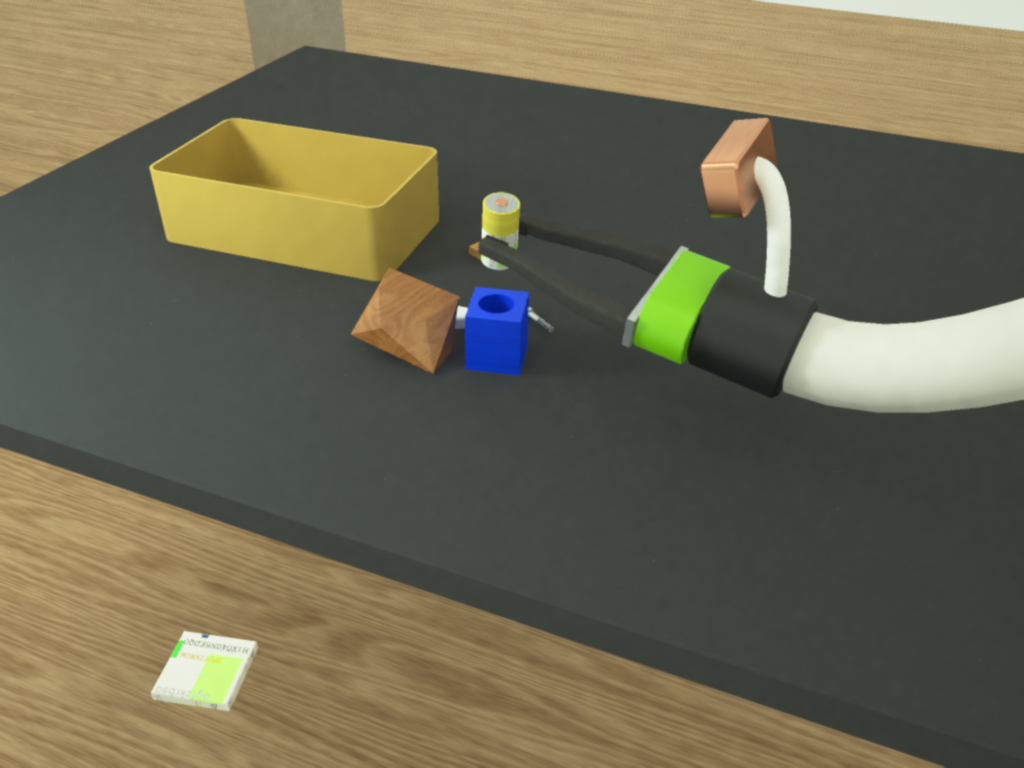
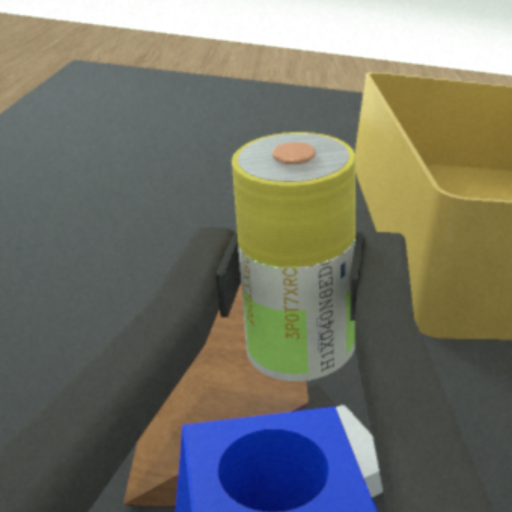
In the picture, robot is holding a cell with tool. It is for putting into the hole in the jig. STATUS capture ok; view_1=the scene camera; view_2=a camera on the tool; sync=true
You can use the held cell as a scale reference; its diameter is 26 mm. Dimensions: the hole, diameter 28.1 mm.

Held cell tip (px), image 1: (498, 259)
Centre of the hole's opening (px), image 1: (496, 303)
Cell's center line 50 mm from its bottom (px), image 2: (294, 155)

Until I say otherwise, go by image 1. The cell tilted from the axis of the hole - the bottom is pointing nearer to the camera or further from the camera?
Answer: Further

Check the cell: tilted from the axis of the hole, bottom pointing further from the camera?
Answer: Yes
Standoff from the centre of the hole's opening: 37 mm
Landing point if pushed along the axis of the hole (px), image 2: (285, 469)
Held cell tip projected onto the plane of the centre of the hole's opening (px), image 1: (498, 301)
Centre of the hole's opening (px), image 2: (274, 467)
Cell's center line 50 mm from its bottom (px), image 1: (501, 202)
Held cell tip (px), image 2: (301, 343)

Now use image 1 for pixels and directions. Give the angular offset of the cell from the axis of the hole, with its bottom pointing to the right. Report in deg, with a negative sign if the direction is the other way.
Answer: -2

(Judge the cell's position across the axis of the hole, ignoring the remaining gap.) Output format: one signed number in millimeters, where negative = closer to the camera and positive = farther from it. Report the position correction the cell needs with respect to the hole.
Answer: -2

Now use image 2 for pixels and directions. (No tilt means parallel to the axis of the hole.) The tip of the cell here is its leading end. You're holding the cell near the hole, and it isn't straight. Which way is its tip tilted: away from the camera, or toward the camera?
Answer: away

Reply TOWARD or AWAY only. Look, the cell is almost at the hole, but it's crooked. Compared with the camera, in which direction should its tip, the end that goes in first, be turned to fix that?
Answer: TOWARD
